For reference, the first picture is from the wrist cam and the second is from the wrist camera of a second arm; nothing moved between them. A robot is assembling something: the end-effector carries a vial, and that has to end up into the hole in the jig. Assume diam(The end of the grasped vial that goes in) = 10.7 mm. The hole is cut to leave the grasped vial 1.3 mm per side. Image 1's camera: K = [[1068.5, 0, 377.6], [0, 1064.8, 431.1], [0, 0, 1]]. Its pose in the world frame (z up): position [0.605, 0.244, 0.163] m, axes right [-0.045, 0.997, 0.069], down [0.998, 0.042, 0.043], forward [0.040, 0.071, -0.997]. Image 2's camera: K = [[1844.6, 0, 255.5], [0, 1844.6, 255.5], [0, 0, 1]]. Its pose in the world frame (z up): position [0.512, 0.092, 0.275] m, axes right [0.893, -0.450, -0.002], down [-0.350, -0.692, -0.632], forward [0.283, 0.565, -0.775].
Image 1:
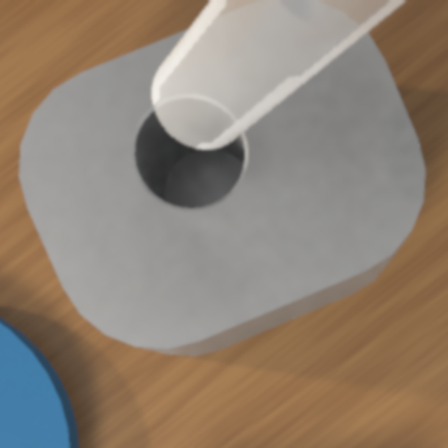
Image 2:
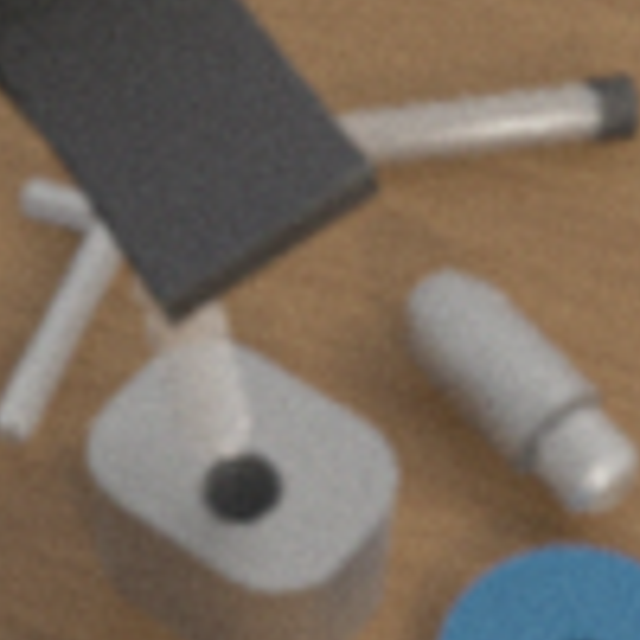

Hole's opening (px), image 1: (189, 152)
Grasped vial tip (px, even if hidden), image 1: (199, 101)
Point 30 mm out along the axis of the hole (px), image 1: (154, 81)
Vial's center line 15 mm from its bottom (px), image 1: (239, 60)
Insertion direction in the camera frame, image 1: [-0.07, -0.04, 1.00]
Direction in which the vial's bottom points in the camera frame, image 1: [-0.41, -0.02, 0.91]
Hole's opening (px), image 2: (240, 486)
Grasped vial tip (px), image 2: (216, 437)
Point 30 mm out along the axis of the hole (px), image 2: (239, 372)
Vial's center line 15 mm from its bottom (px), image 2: (195, 358)
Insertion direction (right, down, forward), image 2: [0.00, 0.63, 0.78]
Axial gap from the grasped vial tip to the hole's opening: 12.4 mm
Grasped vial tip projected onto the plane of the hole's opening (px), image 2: (217, 482)
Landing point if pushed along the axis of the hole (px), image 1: (209, 129)
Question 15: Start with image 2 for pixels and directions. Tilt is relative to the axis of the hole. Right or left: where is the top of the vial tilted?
left
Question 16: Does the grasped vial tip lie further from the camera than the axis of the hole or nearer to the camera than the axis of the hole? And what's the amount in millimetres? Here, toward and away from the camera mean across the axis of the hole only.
0.8 mm further
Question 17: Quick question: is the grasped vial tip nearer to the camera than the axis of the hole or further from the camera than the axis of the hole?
Further
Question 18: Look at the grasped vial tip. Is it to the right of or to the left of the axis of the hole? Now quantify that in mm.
3.6 mm left
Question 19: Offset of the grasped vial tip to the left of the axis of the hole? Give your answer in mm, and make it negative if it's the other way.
3.6
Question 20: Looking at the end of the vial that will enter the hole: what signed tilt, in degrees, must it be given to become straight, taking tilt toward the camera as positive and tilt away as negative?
-17.6°
